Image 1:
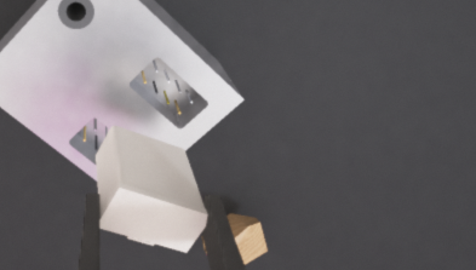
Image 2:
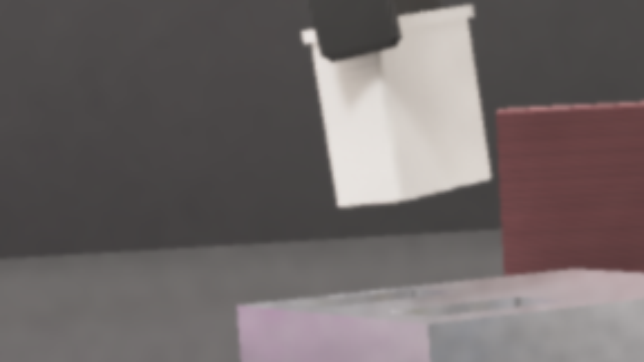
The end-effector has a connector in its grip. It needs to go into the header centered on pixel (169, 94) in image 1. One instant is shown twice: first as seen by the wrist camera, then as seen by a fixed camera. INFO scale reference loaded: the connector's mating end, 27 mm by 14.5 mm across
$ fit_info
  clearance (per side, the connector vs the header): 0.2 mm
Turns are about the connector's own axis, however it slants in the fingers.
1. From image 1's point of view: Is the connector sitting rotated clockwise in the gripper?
Yes

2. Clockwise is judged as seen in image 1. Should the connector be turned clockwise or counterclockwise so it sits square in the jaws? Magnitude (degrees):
Counterclockwise, 23°

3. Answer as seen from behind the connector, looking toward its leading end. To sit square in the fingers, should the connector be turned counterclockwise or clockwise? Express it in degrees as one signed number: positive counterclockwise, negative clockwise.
23
